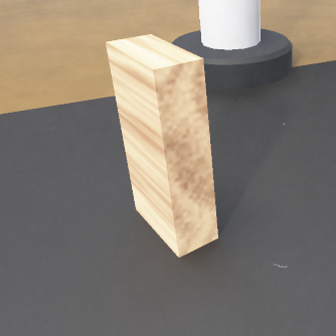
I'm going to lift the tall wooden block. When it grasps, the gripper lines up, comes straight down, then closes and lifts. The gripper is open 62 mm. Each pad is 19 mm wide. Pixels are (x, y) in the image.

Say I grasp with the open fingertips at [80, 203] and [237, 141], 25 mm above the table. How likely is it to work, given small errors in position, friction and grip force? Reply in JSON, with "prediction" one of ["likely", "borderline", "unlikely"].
{"prediction": "likely"}
